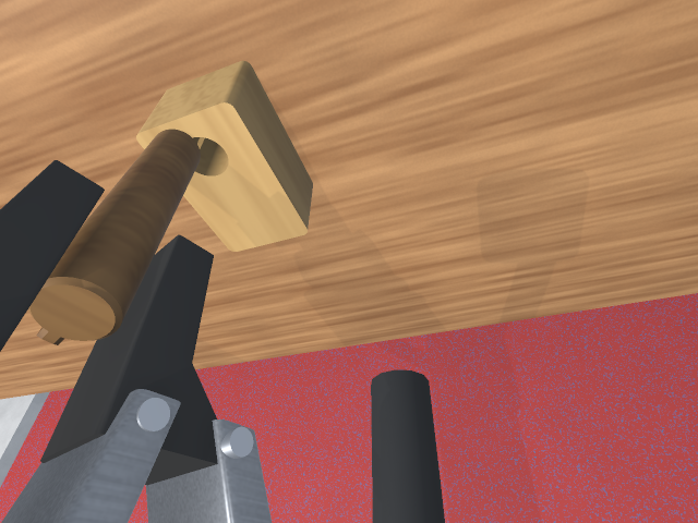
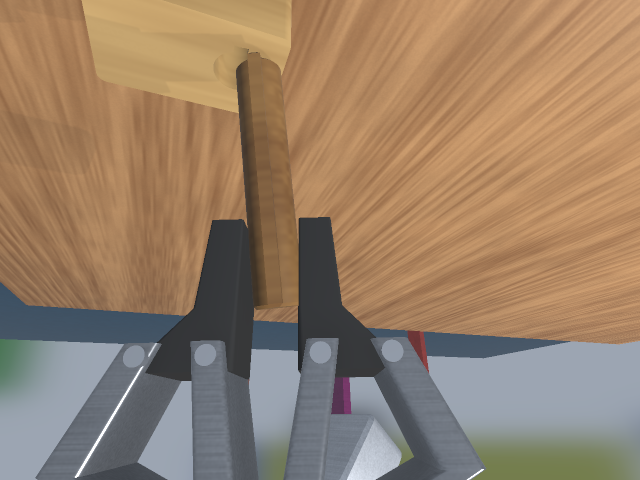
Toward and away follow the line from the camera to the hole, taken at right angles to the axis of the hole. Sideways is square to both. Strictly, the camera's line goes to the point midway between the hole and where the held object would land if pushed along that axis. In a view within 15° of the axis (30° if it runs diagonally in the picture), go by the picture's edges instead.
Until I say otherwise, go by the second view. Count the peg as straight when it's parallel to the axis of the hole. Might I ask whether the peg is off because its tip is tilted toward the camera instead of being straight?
Yes
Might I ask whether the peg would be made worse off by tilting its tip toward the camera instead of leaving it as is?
Yes
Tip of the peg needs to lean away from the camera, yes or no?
Yes
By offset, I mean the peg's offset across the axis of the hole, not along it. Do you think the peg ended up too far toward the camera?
Yes
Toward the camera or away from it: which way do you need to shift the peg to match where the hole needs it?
Away
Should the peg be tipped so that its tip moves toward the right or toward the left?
Its tip should move toward the right.
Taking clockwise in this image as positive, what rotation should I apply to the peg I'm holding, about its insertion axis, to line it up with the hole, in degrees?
+21.4°
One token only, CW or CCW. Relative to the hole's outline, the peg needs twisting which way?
CW
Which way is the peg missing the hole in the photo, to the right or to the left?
It's missing it to the right.
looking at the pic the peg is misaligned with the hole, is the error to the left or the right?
to the right
